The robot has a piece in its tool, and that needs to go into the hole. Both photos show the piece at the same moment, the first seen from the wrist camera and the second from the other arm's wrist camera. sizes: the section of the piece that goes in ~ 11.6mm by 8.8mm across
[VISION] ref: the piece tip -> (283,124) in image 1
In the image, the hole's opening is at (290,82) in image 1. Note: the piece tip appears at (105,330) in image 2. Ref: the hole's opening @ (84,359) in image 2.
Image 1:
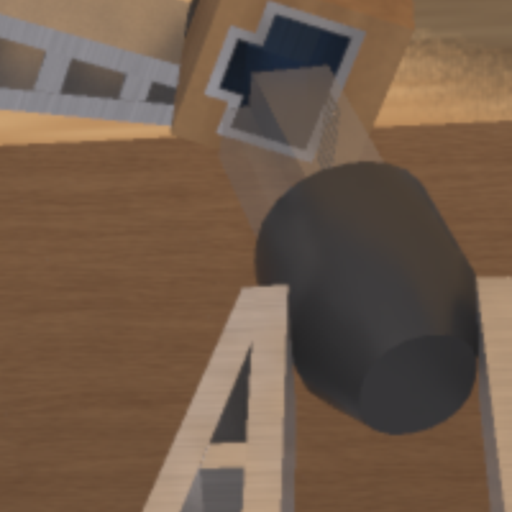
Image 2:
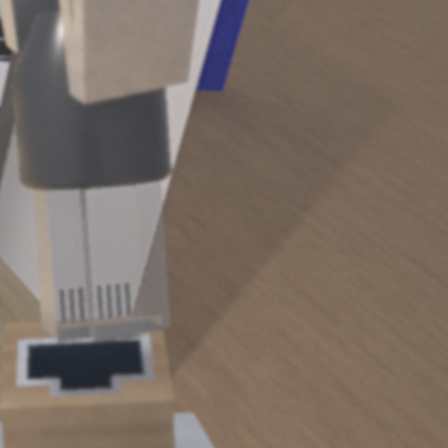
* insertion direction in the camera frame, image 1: [0.03, -0.43, 0.90]

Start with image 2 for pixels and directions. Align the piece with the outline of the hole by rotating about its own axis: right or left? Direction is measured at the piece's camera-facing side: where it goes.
left

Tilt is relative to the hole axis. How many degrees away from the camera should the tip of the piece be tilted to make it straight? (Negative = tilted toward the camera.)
20°

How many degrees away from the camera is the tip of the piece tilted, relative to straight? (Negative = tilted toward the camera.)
-20°
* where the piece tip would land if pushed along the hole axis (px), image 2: (106,357)
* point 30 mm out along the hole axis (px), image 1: (280,292)
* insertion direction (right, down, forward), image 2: [0.06, 0.92, 0.39]
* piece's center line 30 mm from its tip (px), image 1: (407,364)
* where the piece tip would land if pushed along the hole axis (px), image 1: (284,105)
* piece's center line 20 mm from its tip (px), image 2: (92,132)
